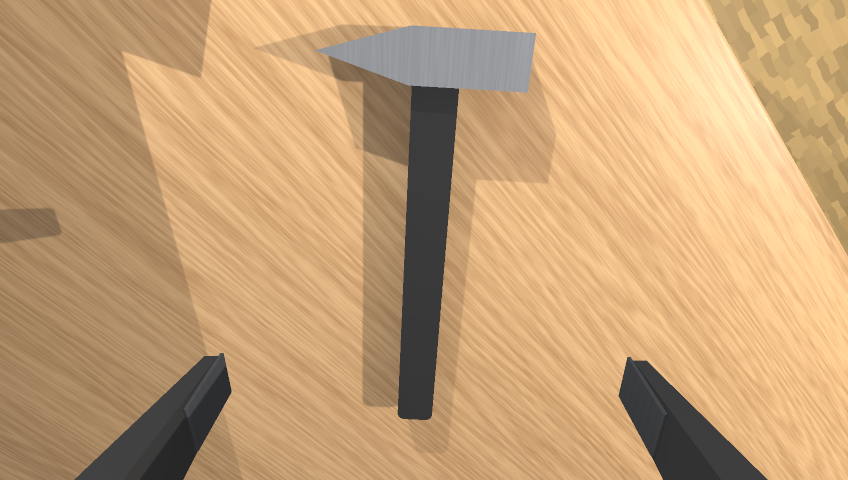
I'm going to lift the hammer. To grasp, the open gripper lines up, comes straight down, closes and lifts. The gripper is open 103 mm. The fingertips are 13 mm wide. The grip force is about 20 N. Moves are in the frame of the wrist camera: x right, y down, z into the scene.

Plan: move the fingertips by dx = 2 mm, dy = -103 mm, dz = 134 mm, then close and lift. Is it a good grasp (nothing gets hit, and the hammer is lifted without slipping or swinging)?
Yes.

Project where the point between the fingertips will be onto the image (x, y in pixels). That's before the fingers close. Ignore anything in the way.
(428, 118)

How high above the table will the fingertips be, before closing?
6 mm

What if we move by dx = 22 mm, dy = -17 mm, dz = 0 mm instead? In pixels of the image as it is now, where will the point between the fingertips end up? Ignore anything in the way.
(510, 311)

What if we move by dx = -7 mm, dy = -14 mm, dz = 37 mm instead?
(405, 302)

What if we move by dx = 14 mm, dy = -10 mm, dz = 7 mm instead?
(474, 330)
